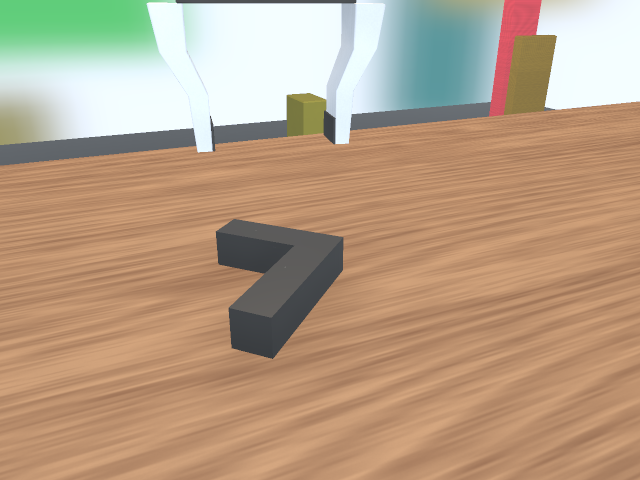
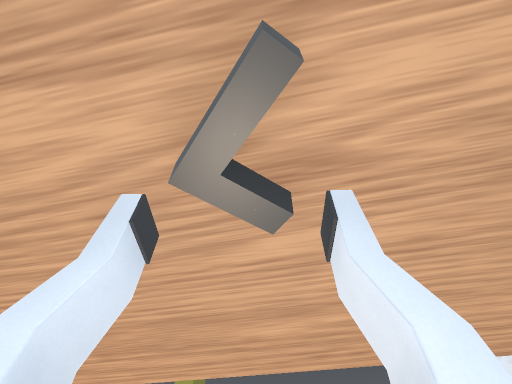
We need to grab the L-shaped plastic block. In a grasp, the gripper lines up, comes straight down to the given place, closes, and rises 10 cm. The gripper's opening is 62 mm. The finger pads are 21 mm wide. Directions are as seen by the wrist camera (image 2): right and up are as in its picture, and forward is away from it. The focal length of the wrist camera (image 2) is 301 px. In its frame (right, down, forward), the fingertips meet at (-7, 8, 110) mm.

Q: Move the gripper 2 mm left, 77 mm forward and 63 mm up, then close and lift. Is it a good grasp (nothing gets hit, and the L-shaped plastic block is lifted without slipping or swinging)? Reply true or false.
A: true

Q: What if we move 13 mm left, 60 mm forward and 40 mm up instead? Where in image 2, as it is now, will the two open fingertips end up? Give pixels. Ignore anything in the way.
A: (167, 137) and (276, 134)

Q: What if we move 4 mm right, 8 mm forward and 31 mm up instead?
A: (169, 134) and (327, 130)

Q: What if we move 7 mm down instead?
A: (153, 235) and (323, 233)

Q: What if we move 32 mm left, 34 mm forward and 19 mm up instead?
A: (109, 171) and (238, 168)

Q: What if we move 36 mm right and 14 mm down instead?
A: (252, 252) and (423, 250)

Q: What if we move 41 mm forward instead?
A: (180, 209) and (304, 207)

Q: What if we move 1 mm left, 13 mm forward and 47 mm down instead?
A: (160, 328) and (312, 327)
